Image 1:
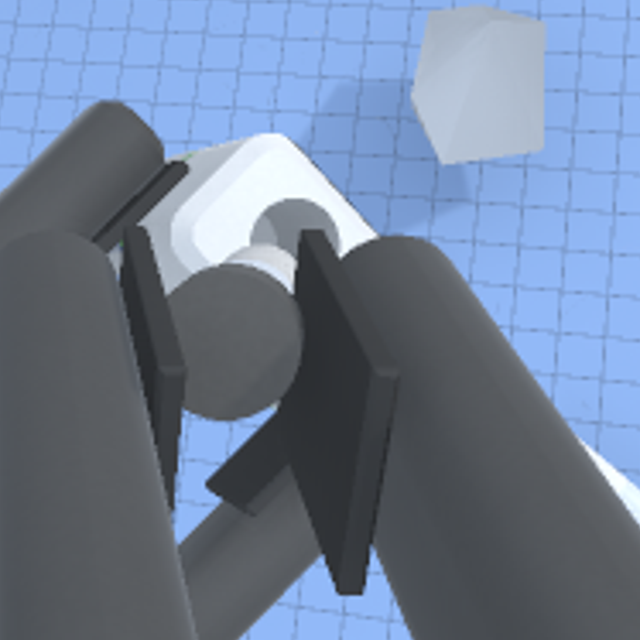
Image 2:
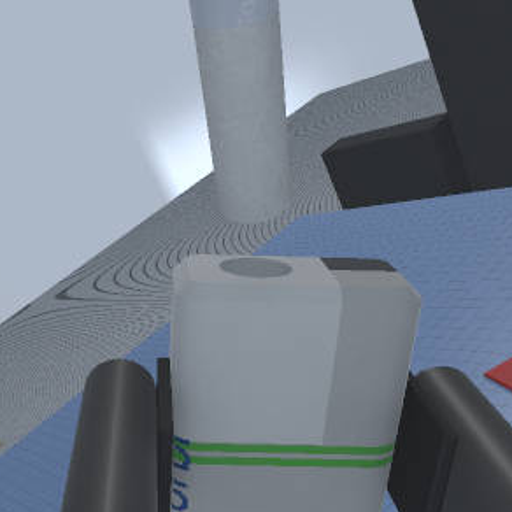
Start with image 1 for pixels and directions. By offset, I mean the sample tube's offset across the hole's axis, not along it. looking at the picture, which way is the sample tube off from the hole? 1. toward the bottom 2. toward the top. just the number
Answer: 1
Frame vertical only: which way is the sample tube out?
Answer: Toward the bottom
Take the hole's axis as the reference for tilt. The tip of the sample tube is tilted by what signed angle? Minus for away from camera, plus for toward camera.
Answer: -22°
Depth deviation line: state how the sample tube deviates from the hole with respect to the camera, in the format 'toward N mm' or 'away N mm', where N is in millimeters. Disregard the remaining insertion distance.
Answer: toward 8.4 mm
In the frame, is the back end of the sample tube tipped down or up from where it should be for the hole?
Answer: down
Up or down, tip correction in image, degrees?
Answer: Down 4°
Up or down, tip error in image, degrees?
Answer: Up 4°
